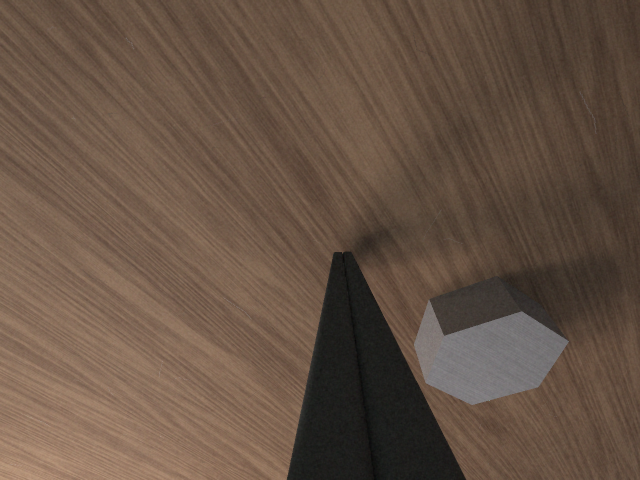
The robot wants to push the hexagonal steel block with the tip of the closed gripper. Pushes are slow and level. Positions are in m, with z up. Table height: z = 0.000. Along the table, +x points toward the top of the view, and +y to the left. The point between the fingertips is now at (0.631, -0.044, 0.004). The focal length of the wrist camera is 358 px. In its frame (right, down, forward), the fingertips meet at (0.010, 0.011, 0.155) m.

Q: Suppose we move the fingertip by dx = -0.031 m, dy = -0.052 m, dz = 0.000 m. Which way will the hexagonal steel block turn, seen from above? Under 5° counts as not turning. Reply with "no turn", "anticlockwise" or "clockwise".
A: no turn

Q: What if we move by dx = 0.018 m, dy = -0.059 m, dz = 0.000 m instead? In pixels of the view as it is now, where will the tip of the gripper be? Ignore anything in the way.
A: (486, 229)

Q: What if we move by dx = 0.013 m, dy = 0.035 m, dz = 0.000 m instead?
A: (259, 242)
